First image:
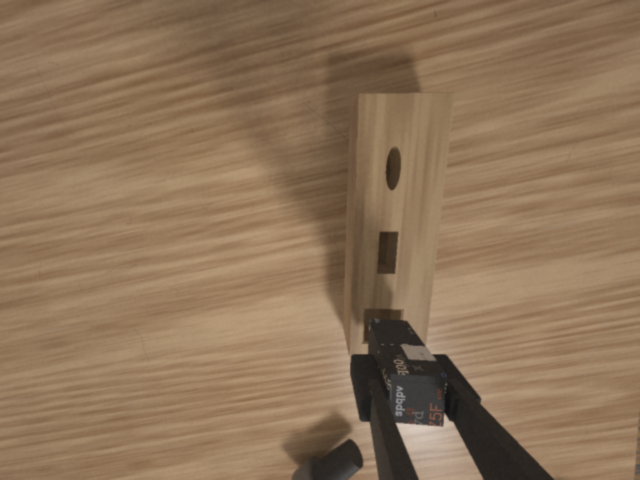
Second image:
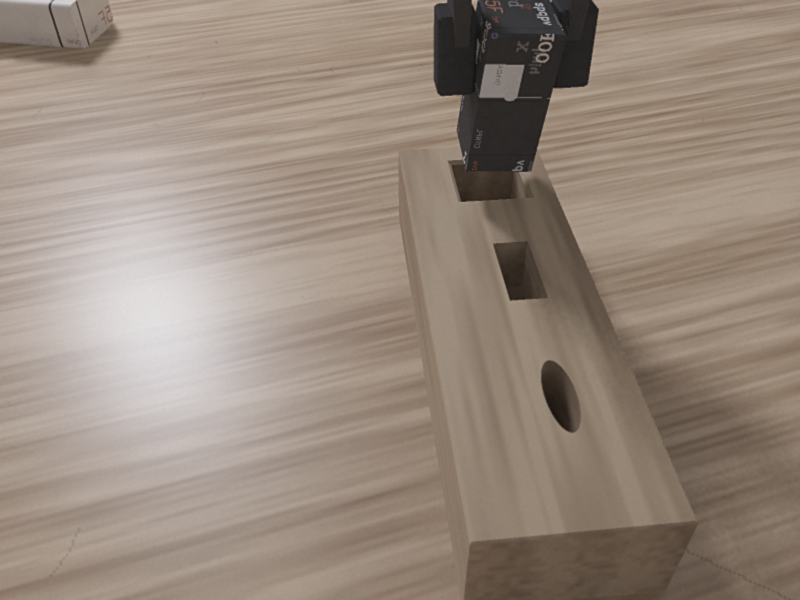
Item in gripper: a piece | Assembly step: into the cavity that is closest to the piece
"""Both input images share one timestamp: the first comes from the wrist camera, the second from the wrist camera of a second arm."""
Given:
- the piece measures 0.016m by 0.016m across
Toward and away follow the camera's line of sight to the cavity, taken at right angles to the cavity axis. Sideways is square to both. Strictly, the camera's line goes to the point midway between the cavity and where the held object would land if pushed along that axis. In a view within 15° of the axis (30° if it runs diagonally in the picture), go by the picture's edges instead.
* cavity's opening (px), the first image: (382, 326)
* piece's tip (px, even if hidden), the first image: (386, 336)
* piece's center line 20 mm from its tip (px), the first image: (400, 365)
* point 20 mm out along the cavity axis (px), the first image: (397, 356)
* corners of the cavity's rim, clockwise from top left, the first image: (365, 310), (402, 310), (399, 342), (363, 342)
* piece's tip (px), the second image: (492, 152)
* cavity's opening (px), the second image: (489, 178)
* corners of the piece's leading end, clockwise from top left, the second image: (458, 133), (516, 133), (528, 171), (467, 171)
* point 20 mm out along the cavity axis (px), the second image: (495, 106)
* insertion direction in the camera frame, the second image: [0.01, 0.73, 0.68]
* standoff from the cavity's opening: 0.8 cm
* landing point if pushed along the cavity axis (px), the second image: (490, 178)
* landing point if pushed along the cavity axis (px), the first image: (381, 326)

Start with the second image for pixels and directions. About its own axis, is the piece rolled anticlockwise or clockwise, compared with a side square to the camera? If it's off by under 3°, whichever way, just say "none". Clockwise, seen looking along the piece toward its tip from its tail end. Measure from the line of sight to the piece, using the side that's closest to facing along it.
anticlockwise

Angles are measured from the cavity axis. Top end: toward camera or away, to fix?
away

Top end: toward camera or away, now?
toward

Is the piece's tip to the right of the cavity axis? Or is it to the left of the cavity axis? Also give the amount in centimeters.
0.0 cm

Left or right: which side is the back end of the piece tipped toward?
Right

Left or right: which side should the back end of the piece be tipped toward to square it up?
Left
